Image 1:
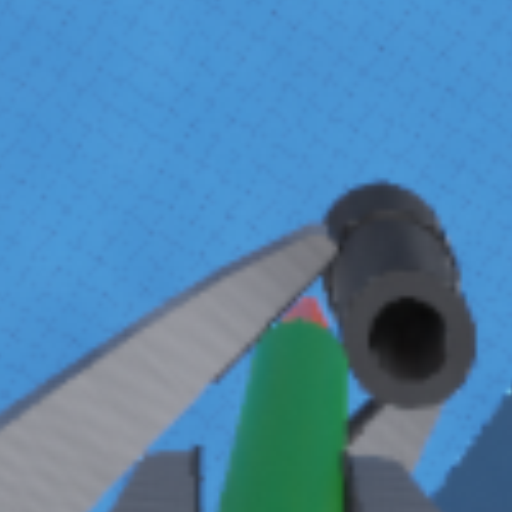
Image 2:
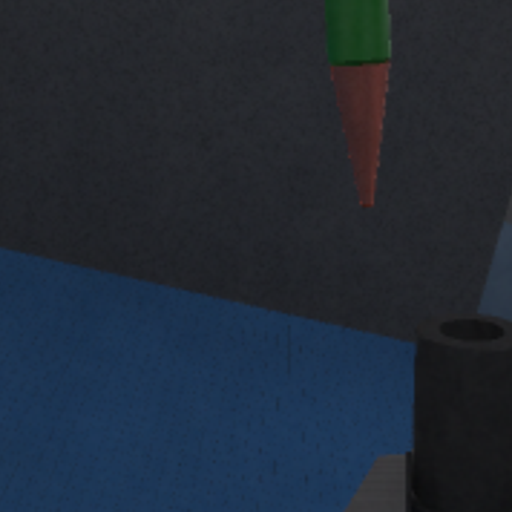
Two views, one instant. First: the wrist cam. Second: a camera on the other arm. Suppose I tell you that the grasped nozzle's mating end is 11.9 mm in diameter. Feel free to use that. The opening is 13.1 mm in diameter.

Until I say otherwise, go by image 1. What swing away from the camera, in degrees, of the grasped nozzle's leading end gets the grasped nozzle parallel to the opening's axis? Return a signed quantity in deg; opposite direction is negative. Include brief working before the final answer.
If it were straight, the grasped nozzle would be seen about 18° from end-on
It's seen about 16° from end-on
Its tail end leans 18 - 16 = 2° towards the camera, so its leading end points away from the camera
Final answer: -2
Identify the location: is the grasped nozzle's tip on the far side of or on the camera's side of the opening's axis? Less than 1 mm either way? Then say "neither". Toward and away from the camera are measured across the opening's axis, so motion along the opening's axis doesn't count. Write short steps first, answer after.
Image 1: leading end at (309, 304), opening at (409, 339)
Image 2: leading end at (366, 205), opening at (471, 329)
Let g be the gap along the axis, d the offset away from image 1's camera, and s the offset to the right in image 1
s ≈ -14.0 mm
In image 1 it looks -8.2 mm out along the axis: 0.34 g + 0.94 d + 0.07 s = -8.2
In image 2 it looks 21.0 mm out along the axis: 0.95 g - 0.15 d + 0.26 s = 21.0
Solving: g = 23.4 mm, d = -16.1 mm
Final answer: Camera's side
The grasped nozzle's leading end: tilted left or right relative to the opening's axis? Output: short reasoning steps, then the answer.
Leading end at (309, 304)
50 mm back along its center line: (291, 433)
If it were straight, that would be at (328, 452)
The difference has a component of 32.6 px left
At about 8.6 px/mm, that's 32.6 / 8.6 = 3.8 mm
Its tail end leans asin(3.8 / 50) = 4° that way, so its leading end points right
Final answer: Right
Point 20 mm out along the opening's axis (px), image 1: (424, 389)
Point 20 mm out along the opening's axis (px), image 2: (474, 224)
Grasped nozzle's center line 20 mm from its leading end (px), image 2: (361, 102)
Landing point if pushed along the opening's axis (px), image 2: (362, 330)
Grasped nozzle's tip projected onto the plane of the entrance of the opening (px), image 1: (302, 255)
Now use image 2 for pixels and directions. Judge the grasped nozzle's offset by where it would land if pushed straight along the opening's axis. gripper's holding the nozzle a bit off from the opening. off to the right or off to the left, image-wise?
to the left
